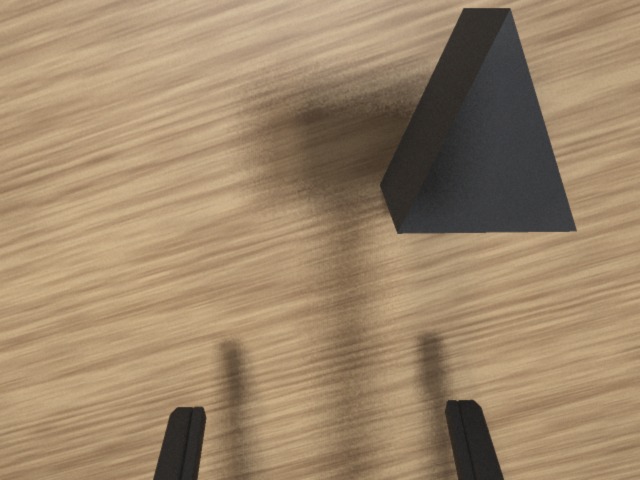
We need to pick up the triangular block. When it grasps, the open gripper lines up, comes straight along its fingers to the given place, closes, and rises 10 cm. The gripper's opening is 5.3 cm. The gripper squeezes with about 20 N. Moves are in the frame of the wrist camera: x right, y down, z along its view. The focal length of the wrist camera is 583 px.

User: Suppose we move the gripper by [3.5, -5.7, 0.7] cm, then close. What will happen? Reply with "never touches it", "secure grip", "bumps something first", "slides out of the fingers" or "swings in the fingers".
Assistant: secure grip

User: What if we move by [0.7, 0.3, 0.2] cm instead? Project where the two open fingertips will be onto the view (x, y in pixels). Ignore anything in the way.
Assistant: [236, 419] and [472, 413]
